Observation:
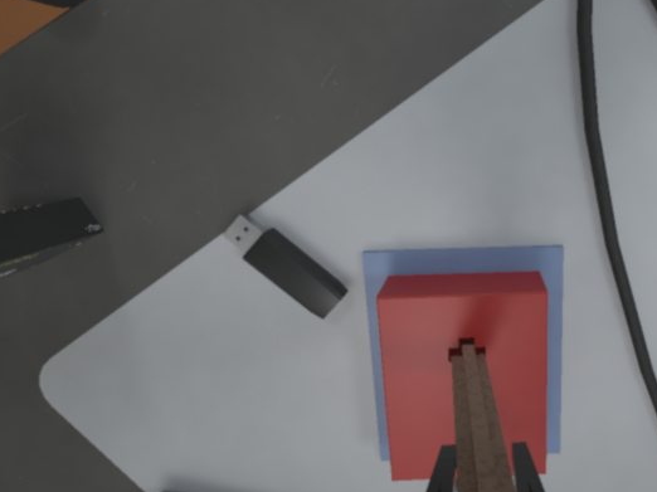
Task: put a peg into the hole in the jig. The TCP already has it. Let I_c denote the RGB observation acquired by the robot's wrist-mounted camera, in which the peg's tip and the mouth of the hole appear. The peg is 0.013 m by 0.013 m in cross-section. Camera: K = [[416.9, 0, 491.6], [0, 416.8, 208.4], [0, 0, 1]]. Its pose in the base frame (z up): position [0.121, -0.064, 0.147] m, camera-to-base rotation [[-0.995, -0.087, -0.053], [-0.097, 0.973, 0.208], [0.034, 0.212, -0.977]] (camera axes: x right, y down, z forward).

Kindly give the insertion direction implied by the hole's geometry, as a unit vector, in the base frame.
[0.00, 0.00, -1.00]
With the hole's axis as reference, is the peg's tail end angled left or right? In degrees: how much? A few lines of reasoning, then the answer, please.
Leading end at [468, 360]
50 mm back along its center line: [479, 448]
If it were straight, that would be at [464, 465]
The difference has a component of 15.0 px right
At about 3.7 px/mm, that's 15.0 / 3.7 = 4.1 mm
Its tail end leans asin(4.1 / 50) = 5° that way, so its leading end points left
Answer: right, 5 degrees
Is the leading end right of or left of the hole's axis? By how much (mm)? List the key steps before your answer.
Leading end at [468, 360], hole at [466, 354]
Gap along the axis ≈ 3.3 mm
Pushed straight in, it lands at [468, 356]
Its miss has a component of 1.6 px right
Scale that way ≈ 2.53 px/mm
Offset = 1.6 / 2.53 = 0.6 mm
Answer: right, 0.6 mm
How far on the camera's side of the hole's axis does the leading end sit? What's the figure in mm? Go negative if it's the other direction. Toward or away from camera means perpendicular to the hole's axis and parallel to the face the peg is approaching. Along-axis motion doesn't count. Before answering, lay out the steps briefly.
Leading end at [468, 360], hole at [466, 354]
Gap along the axis ≈ 3.3 mm
Pushed straight in, it lands at [468, 356]
Its miss has a component of 1.4 px away from the camera
Scale that way ≈ 2.29 px/mm
Offset = 1.4 / 2.29 = 0.6 mm
Answer: -0.6
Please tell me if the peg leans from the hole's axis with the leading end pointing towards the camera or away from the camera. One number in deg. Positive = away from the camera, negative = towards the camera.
6
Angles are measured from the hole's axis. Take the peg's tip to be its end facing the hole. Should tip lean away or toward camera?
toward
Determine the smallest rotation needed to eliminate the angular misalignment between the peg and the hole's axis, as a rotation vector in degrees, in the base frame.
[-6, 4, 0]
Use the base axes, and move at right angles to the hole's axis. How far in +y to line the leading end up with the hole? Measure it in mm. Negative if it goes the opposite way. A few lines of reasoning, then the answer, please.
Move right ≈ -0.6 mm, along [-1.00, -0.05, 0.00]
Move away from the camera ≈ -0.6 mm, along [-0.05, 1.00, 0.00]
y: -0.6 × -0.05 + -0.6 × 1.0 = -0.6 mm
Answer: -0.6
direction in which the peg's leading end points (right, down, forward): [-0.12, -0.11, 0.99]
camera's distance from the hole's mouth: 17.5 cm
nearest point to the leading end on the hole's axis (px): [466, 359]
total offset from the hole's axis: 0.9 mm
